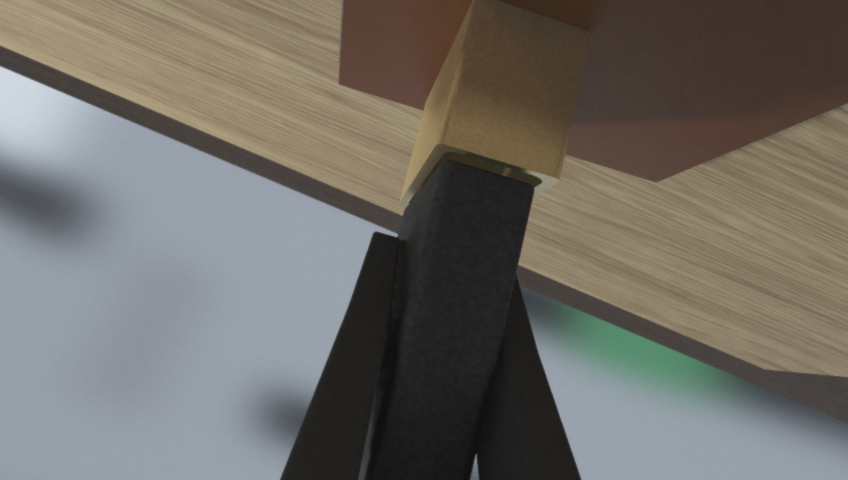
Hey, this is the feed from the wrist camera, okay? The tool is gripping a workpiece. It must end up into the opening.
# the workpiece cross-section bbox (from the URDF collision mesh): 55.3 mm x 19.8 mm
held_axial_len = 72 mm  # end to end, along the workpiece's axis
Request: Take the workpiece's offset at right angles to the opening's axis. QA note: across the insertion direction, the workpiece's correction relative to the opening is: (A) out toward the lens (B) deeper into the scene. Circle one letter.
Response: B
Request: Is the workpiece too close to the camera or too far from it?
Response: Too close
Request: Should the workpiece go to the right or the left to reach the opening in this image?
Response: The right
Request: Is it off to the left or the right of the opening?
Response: left
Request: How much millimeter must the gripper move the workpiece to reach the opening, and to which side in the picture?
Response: 0.9 mm to the right
